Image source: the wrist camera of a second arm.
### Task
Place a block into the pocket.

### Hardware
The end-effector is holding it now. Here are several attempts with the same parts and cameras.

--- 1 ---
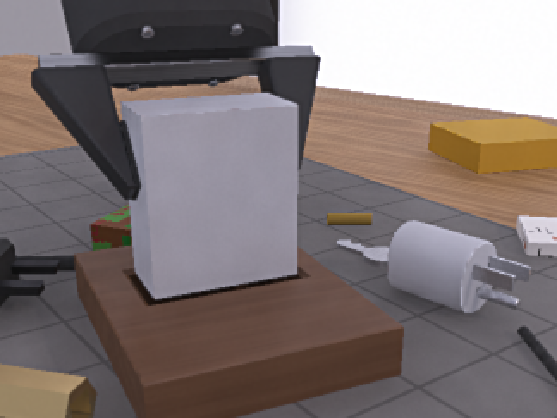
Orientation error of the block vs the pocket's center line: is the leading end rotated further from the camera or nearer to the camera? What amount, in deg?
0°
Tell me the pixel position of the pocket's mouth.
[216, 273]
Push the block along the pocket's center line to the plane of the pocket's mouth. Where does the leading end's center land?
[216, 273]

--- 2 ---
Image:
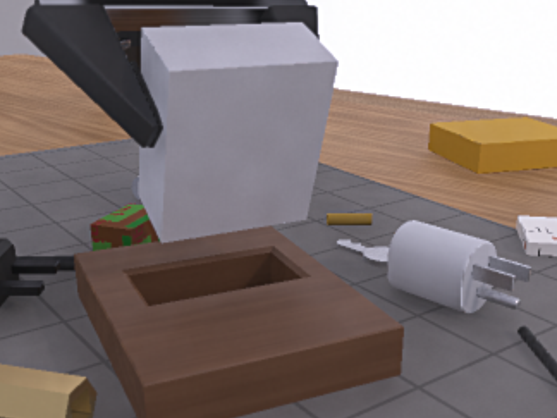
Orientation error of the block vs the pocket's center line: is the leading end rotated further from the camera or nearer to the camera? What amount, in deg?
further, 20°
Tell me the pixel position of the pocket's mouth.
[216, 273]
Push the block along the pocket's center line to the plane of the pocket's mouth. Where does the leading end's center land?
[225, 273]

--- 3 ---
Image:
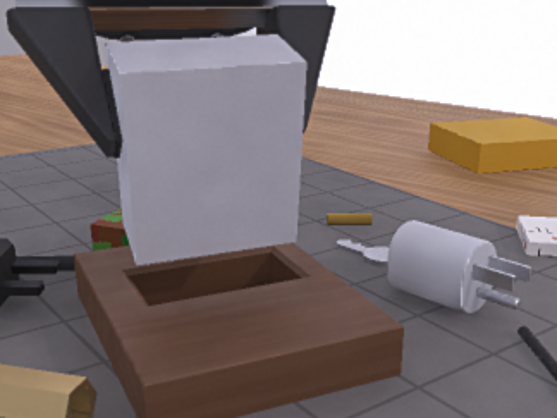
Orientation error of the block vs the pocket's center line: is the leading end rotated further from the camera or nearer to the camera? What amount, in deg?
further, 11°
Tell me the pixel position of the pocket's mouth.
[216, 273]
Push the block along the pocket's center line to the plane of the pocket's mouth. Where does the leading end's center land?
[211, 289]

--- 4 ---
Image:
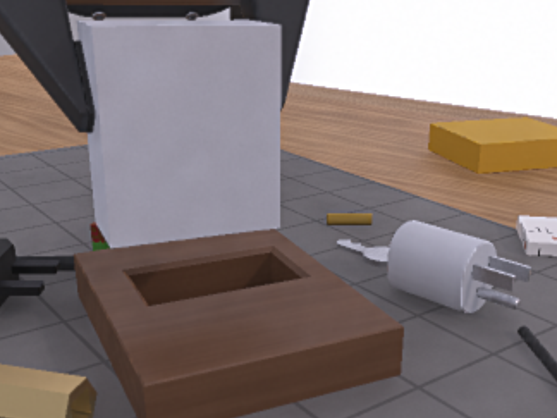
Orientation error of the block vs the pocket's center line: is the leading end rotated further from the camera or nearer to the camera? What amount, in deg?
nearer, 1°
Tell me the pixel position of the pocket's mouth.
[216, 273]
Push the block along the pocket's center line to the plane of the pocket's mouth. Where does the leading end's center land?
[191, 303]

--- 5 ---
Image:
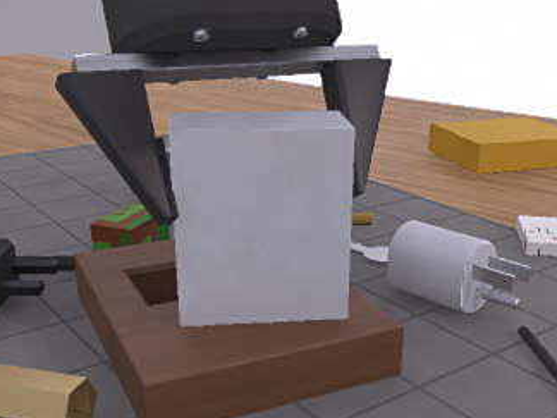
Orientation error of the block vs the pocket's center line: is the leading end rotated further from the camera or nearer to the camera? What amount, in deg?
0°
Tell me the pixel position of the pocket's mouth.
[216, 273]
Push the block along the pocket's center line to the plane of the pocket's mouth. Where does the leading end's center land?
[262, 305]
